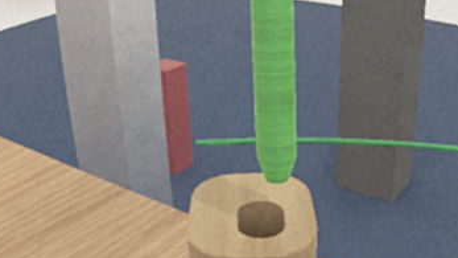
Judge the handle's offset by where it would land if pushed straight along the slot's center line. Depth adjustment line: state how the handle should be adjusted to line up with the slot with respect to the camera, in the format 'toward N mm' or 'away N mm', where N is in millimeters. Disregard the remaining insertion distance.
toward 1.2 mm
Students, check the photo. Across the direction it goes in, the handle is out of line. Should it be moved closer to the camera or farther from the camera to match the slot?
Closer
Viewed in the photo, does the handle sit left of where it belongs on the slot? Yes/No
No
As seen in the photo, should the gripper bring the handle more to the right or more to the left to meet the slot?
It should bring it more to the left.
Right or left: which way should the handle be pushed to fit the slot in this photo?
It should be pushed to the left.
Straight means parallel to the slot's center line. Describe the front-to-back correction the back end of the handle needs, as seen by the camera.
Leaning toward the camera
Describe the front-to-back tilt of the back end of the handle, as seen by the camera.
Leaning away from the camera
